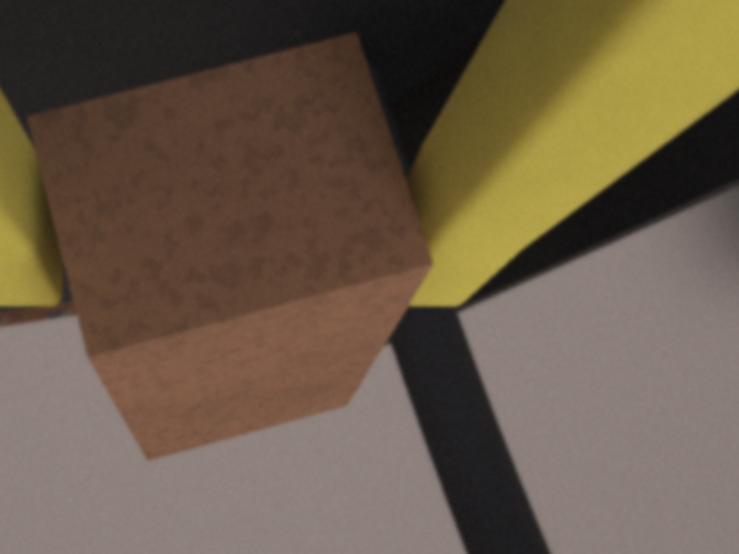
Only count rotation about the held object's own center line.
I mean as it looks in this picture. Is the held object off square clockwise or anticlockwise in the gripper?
Anticlockwise
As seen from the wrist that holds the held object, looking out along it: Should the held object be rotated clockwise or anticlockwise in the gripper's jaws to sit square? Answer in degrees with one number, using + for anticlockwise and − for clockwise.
-16
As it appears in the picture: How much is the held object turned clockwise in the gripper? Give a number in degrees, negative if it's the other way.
-16
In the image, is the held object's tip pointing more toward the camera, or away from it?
Away
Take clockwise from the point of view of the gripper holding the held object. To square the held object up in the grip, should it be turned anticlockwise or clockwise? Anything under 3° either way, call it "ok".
Clockwise
